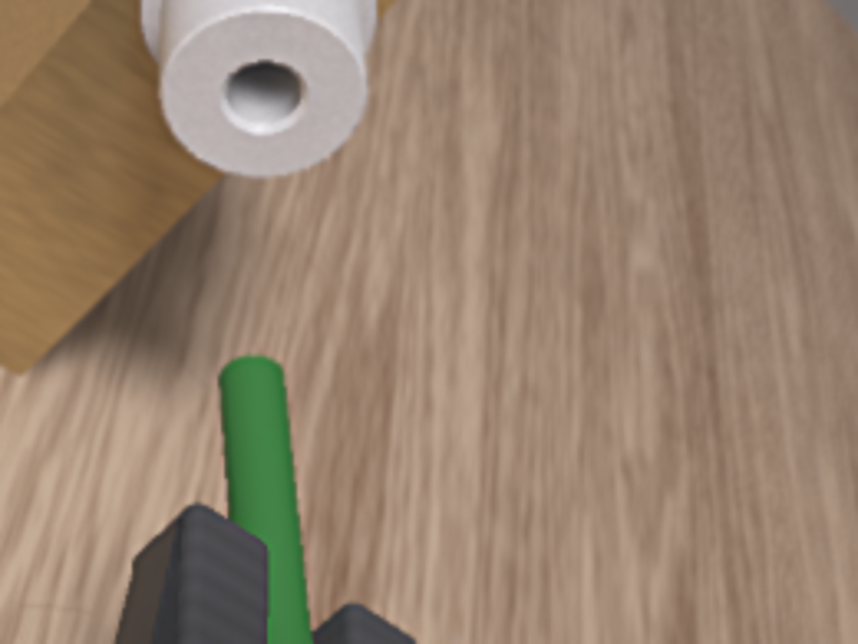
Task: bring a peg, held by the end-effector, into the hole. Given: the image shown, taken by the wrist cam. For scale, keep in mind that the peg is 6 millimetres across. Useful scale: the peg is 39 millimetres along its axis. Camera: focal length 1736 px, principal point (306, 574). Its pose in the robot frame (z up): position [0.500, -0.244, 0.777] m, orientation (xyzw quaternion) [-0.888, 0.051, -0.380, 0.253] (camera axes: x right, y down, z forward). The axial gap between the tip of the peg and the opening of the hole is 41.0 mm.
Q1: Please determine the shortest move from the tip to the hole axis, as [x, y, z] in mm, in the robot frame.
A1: [2.5, -0.8, 0.9]
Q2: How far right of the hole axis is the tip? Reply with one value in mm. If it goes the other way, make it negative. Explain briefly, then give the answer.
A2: Tip at (251, 377), hole at (264, 97)
Gap along the axis ≈ 41.0 mm
Pushed straight in, it lands at (238, 90)
Its miss has a component of 25.1 px left
Scale that way ≈ 9.66 px/mm
Offset = 25.1 / 9.66 = 2.6 mm
Final answer: -2.6
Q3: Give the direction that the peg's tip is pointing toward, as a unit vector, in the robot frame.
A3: [0.27, 0.96, 0.00]
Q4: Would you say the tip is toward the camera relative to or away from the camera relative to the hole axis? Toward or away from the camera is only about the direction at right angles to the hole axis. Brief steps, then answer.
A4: Tip at (251, 377), hole at (264, 97)
Gap along the axis ≈ 41.0 mm
Pushed straight in, it lands at (238, 90)
Its miss has a component of 8.7 px toward the camera
Scale that way ≈ 8.01 px/mm
Offset = 8.7 / 8.01 = 1.1 mm
Final answer: toward
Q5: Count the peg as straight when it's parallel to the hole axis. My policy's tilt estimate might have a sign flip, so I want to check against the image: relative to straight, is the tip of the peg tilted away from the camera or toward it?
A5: The tip is tilted toward the camera.
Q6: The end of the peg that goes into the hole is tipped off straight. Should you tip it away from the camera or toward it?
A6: away
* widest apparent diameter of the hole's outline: 76 px
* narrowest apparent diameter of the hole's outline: 62 px
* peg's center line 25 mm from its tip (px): (272, 608)
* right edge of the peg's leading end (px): (285, 375)
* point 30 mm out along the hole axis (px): (276, 299)
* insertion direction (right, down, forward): [-0.05, -0.79, 0.61]
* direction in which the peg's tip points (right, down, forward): [-0.08, -0.81, 0.58]
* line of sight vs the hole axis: 37°
